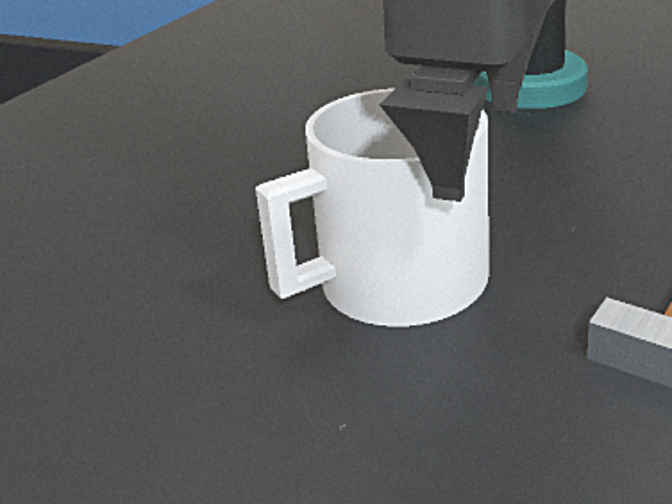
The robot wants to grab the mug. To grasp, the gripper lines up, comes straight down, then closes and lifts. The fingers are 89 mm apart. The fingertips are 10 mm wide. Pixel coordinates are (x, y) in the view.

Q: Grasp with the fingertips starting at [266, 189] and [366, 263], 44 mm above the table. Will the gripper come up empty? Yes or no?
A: No
